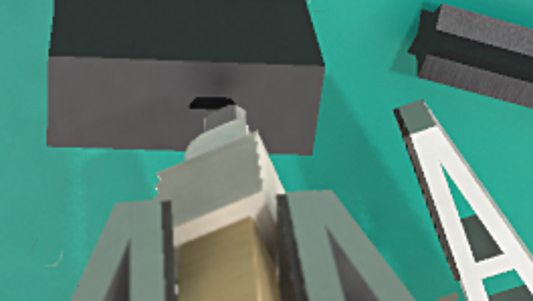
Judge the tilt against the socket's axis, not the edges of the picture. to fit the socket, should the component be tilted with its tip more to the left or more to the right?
left
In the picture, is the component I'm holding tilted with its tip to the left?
No
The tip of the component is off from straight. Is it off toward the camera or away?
away
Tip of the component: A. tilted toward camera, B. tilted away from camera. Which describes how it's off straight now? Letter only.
B
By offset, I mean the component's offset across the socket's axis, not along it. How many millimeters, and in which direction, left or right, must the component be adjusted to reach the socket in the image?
1 mm, left
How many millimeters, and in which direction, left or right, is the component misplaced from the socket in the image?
1 mm, right
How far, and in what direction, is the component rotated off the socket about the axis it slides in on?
28 degrees counterclockwise
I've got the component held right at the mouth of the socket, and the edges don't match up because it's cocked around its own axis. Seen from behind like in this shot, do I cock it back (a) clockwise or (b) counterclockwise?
a
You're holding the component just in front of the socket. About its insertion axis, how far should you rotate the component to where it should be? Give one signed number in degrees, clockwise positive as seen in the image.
+28°
